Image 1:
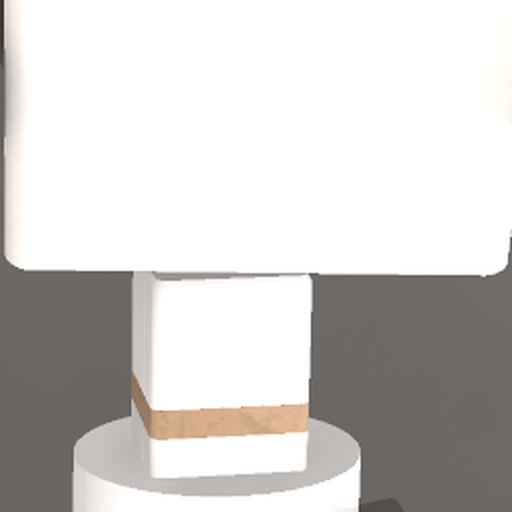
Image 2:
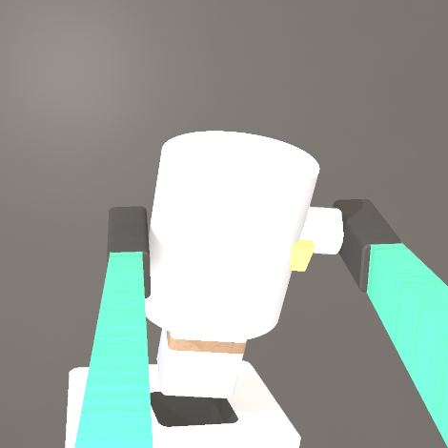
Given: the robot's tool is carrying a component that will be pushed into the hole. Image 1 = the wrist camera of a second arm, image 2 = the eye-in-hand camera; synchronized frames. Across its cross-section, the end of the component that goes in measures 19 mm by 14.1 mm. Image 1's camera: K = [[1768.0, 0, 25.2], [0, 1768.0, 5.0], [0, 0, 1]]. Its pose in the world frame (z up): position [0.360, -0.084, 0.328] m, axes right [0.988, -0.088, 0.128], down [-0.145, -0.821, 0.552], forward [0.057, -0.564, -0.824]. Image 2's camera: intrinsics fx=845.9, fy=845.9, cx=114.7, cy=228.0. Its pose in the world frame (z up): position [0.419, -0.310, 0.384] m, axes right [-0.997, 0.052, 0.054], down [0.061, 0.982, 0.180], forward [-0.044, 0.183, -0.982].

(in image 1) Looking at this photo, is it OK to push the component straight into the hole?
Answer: Not yet. Tilt the component's rear end 13° further from the camera, pivoting on its tip. Twist it 8° anticlockwise, as seen from its rear end. Then slide it straight in.
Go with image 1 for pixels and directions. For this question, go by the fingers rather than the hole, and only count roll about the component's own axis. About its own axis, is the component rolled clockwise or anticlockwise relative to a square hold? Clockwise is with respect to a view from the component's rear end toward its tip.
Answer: anticlockwise
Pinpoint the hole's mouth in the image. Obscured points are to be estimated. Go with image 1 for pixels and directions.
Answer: [222, 199]
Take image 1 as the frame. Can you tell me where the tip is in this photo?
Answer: [220, 259]
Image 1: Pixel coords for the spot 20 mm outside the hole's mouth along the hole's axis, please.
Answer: [214, 342]
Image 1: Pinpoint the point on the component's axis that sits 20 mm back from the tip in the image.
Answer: [217, 418]
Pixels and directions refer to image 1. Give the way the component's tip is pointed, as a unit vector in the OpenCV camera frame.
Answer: [0.00, -0.98, -0.18]
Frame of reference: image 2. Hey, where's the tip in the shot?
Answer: [193, 378]
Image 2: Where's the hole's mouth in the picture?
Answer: [191, 407]
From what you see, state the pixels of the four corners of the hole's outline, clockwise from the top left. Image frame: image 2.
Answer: [145, 392], [220, 388], [241, 422], [160, 427]
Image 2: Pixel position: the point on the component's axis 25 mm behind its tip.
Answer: [209, 304]
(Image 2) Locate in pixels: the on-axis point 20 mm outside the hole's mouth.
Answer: [199, 340]
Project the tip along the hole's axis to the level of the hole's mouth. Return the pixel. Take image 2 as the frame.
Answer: [190, 406]
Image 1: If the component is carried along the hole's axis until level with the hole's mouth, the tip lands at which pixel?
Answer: [223, 197]
